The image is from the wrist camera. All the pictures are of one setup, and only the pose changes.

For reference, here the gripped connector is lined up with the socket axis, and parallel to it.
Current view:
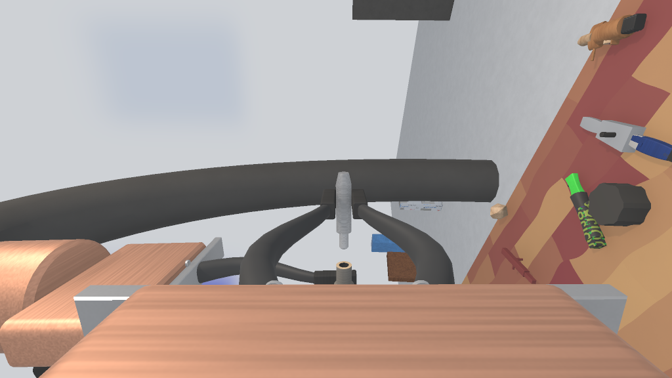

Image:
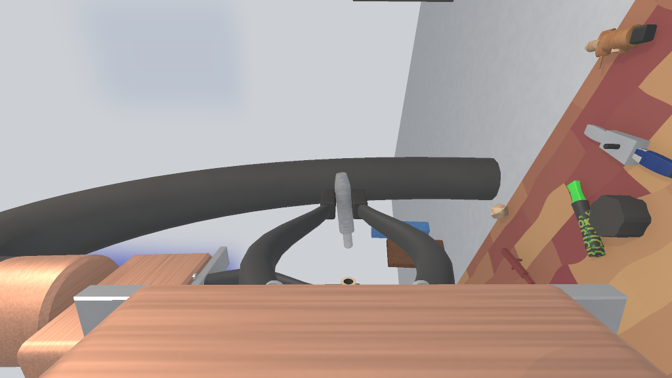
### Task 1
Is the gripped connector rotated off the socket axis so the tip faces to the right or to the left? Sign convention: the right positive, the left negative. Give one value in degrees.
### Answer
5.2
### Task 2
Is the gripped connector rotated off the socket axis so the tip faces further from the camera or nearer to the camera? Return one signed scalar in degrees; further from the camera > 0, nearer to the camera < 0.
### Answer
0.2
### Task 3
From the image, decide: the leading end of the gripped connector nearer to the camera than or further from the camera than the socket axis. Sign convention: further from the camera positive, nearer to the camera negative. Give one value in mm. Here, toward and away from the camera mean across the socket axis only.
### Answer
1.6
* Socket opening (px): (348, 281)
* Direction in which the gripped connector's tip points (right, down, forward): [0.10, 0.94, 0.31]

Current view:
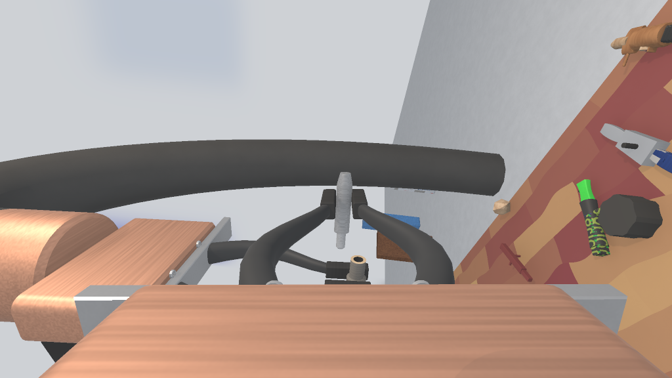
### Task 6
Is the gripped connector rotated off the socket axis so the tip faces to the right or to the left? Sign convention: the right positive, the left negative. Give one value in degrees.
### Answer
1.1
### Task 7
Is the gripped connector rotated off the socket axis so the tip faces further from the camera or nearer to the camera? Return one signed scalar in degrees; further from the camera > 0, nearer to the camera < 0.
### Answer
-4.1
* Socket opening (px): (358, 259)
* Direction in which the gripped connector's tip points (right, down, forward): [-0.06, 0.96, 0.28]

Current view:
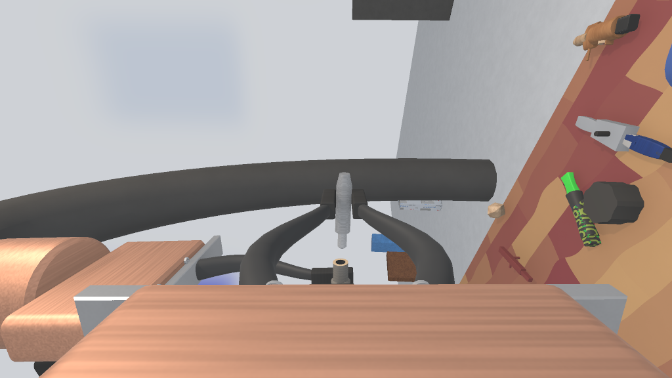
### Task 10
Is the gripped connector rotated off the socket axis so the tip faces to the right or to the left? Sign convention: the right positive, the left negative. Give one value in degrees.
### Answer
-2.1
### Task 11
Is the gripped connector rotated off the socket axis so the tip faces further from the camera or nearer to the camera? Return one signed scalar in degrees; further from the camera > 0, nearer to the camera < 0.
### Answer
3.2
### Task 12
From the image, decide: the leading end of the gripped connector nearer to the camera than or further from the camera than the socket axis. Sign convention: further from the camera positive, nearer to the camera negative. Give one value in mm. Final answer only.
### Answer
-1.1
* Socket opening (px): (340, 262)
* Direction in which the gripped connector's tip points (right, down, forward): [-0.03, 0.95, 0.32]

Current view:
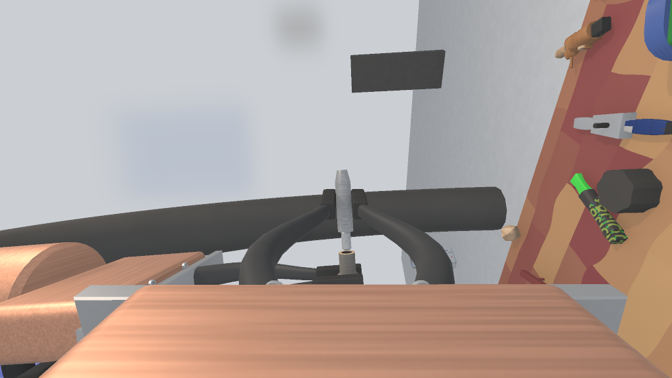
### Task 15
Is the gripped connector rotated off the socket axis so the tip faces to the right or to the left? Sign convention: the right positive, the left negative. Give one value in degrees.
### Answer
0.0
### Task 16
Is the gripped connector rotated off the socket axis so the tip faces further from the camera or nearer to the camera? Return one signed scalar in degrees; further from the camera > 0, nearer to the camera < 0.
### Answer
0.0
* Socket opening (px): (346, 252)
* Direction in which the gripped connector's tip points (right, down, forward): [0.06, 1.00, 0.05]

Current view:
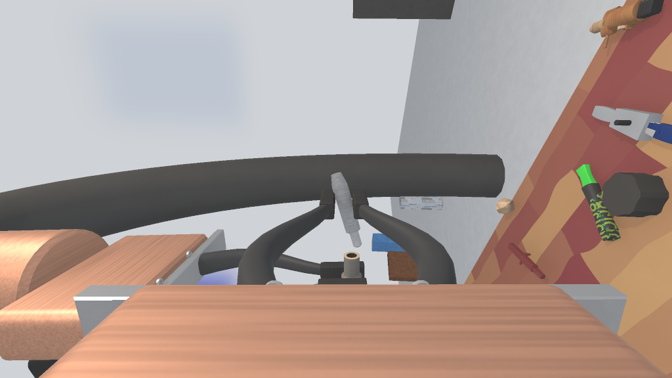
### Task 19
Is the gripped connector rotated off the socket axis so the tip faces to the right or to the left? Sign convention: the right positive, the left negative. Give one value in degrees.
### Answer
15.9
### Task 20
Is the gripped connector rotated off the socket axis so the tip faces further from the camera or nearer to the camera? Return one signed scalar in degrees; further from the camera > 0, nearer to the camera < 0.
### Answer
1.6
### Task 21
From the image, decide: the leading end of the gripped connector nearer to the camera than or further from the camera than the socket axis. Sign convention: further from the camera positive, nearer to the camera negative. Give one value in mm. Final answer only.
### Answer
5.9
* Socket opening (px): (351, 255)
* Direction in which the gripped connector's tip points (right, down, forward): [0.28, 0.92, 0.26]
